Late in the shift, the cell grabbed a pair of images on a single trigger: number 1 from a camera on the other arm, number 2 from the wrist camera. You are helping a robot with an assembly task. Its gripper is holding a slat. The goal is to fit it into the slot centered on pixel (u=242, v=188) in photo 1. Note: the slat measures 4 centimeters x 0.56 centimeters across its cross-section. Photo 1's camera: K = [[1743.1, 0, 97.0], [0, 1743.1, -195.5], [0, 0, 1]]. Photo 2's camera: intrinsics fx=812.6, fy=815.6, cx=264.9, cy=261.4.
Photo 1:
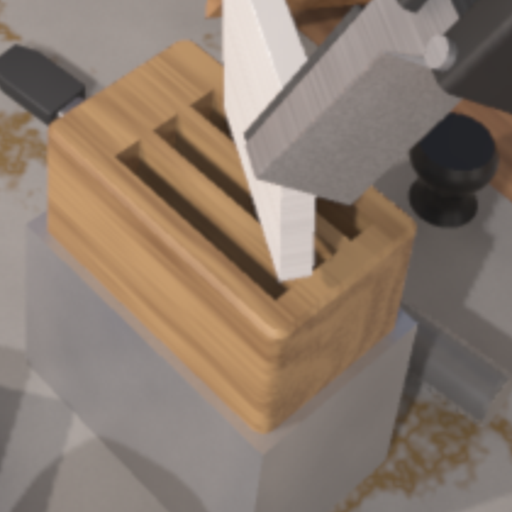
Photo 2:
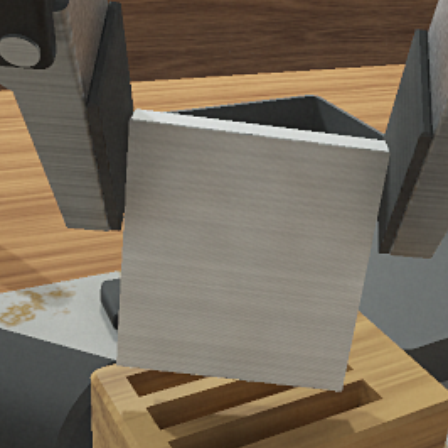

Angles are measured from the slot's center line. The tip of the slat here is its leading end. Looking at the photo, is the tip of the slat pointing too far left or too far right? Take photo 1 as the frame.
It's pointing too far right.

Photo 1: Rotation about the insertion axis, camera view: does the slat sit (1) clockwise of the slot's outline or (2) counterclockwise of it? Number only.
1

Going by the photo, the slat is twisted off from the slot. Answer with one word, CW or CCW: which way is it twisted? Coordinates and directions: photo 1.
CW

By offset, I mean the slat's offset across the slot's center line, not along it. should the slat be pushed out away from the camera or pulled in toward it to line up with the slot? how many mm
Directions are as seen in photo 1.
pushed out away from the camera, 3.5 mm

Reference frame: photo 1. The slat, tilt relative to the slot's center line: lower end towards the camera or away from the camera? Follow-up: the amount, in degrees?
Towards, 1°
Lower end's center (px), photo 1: [266, 187]
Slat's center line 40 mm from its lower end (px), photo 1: [267, 22]
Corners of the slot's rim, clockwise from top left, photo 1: [152, 130], [177, 113], [339, 250], [313, 270]
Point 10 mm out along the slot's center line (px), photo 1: [246, 152]
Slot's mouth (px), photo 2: [254, 387]
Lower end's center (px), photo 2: [230, 370]
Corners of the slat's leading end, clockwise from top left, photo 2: [121, 349], [339, 374], [341, 392], [116, 366]
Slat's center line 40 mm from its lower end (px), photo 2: [257, 159]
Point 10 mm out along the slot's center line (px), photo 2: [258, 344]
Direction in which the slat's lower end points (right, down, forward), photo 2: [-0.13, 0.89, 0.44]
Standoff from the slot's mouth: 0.0056 m
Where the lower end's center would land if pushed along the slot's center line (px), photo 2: [228, 394]
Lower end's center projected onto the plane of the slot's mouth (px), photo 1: [263, 207]
